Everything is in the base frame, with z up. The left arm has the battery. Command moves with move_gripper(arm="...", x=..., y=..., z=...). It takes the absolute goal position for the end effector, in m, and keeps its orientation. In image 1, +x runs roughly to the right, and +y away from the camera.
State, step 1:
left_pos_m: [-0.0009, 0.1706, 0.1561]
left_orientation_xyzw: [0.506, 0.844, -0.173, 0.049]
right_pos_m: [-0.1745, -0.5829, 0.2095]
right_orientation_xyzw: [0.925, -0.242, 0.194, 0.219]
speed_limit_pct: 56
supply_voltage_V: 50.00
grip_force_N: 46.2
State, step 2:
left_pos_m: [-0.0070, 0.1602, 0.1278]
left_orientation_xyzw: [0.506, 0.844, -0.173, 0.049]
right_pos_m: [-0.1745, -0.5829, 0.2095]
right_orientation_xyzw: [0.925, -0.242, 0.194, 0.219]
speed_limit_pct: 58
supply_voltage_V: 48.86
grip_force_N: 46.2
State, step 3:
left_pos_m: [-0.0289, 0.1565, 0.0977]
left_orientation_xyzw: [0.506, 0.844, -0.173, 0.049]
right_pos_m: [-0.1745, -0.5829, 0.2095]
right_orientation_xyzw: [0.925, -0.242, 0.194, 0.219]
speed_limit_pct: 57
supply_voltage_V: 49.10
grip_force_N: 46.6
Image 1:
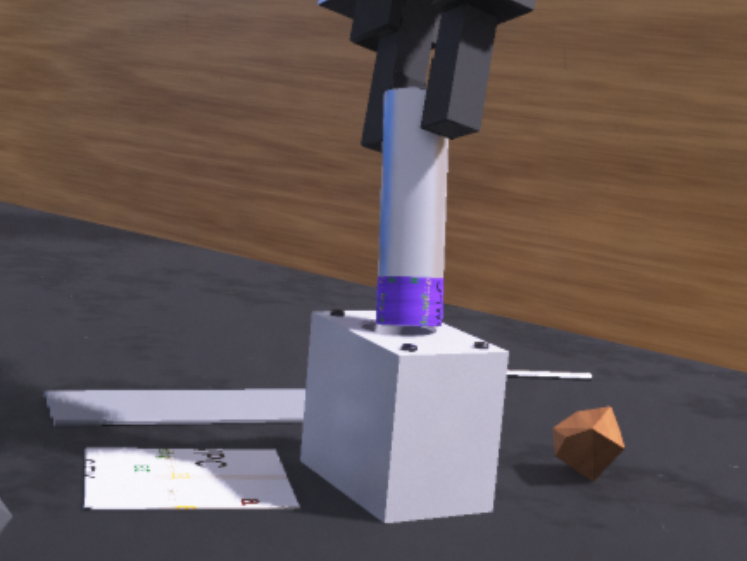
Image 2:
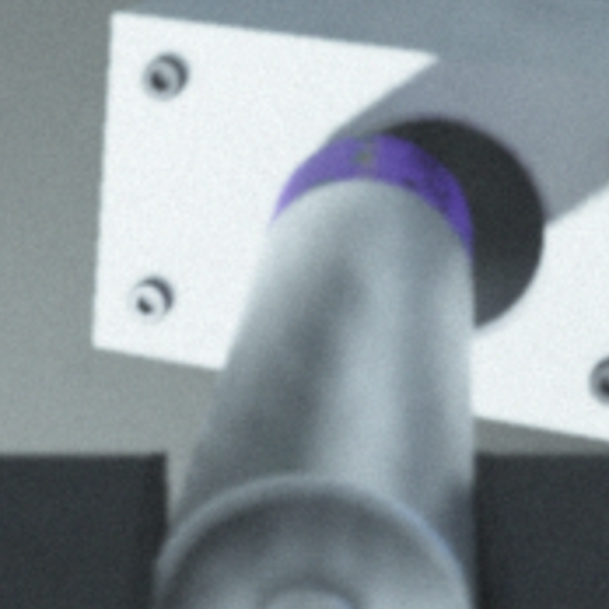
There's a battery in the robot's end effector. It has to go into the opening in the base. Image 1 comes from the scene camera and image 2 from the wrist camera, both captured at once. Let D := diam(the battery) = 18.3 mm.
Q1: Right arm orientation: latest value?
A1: [0.925, -0.242, 0.194, 0.219]
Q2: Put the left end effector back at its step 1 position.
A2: move_gripper(arm="left", x=-0.0009, y=0.1706, z=0.1561)
